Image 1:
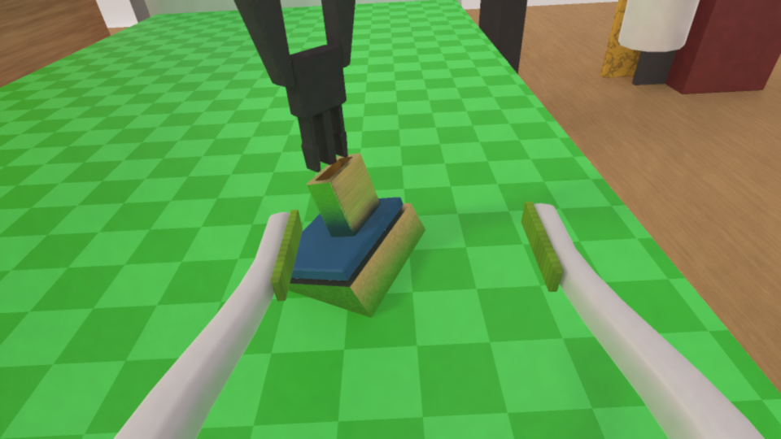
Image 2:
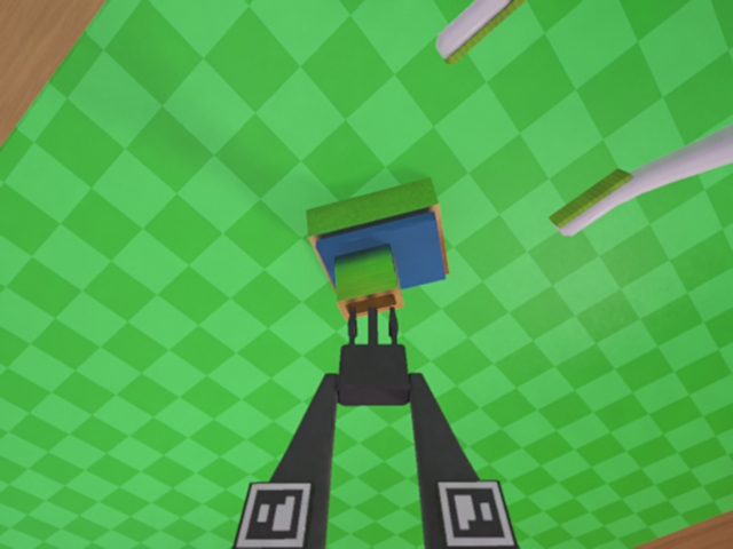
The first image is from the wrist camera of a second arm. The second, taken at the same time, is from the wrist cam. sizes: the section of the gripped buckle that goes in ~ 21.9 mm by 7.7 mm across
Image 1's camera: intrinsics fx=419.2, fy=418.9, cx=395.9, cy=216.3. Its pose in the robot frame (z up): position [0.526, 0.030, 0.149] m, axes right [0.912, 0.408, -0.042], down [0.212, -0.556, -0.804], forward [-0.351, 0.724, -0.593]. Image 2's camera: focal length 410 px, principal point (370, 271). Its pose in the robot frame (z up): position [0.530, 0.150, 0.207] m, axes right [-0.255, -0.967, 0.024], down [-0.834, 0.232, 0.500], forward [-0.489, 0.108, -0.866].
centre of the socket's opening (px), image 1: (334, 168)
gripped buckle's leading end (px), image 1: (327, 162)
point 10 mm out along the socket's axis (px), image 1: (326, 149)
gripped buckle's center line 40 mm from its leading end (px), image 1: (314, 75)
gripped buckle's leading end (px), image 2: (372, 313)
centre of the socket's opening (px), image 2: (371, 304)
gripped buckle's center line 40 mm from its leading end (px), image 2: (373, 378)
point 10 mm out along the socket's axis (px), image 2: (373, 322)
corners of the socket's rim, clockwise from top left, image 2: (344, 304), (393, 293), (397, 304), (349, 315)
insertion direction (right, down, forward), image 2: [-0.10, -0.73, 0.68]
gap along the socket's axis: 3.5 mm
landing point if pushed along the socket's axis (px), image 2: (372, 307)
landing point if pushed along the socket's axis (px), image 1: (330, 168)

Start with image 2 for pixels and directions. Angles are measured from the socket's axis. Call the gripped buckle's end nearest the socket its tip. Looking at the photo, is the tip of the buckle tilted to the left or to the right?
To the right.

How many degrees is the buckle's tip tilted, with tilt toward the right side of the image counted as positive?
4°

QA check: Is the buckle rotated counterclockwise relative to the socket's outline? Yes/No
No

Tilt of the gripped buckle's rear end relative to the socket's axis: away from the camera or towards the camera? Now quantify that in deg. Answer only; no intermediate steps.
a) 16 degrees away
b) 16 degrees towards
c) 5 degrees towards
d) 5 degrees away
b

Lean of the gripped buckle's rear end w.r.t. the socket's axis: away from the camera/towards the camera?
towards
